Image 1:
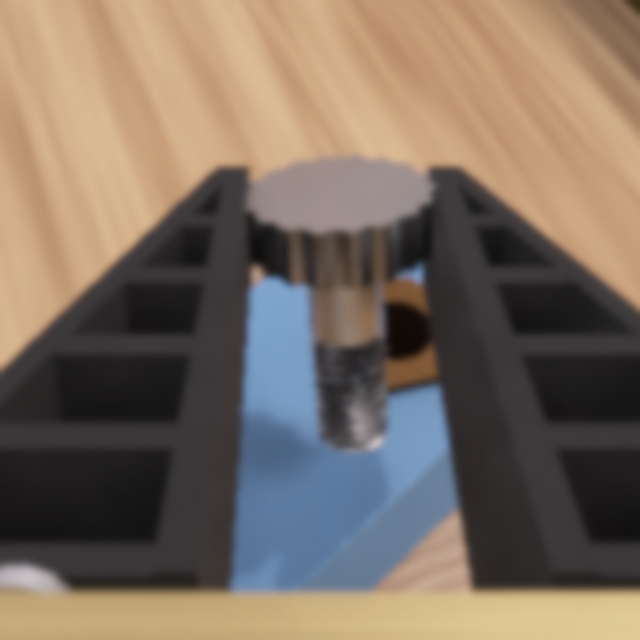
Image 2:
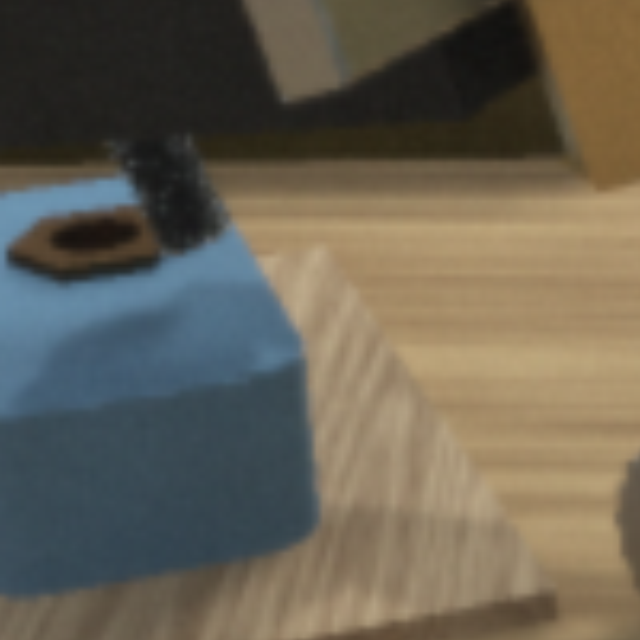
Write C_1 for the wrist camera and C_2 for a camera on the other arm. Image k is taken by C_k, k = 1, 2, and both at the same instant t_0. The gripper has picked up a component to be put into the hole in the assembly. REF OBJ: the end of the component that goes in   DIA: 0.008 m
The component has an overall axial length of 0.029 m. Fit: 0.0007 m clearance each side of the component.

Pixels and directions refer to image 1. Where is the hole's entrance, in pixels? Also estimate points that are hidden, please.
(395, 330)

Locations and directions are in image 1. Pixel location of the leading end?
(353, 432)

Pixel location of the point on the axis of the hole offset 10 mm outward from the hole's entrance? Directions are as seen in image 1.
(400, 276)

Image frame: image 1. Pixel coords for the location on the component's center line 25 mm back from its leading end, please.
(340, 226)

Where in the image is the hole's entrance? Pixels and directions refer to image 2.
(95, 235)

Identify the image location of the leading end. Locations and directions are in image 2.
(198, 242)

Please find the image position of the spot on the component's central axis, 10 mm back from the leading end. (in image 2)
(153, 149)

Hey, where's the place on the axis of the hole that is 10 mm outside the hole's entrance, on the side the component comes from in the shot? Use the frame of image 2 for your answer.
(83, 142)

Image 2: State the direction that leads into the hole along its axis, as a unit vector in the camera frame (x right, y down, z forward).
[0.04, 0.91, 0.42]

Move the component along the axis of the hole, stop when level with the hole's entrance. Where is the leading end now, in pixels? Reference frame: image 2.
(202, 278)

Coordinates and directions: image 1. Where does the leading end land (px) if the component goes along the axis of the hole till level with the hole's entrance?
(352, 451)

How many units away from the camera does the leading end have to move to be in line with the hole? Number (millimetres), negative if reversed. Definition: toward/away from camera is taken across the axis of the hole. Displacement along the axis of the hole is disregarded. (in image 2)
15.4

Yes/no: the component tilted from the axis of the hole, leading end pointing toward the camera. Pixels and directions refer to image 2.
yes

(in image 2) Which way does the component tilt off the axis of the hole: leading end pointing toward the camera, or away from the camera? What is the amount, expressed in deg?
toward, 10 degrees

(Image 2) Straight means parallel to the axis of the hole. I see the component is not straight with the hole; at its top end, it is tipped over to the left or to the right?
It is tipped to the left.

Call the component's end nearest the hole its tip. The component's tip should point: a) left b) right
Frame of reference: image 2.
a

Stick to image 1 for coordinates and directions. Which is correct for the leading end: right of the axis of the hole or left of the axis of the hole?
left

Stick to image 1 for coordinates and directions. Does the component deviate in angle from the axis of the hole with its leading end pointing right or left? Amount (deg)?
right, 6 degrees

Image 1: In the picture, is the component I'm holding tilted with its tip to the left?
No
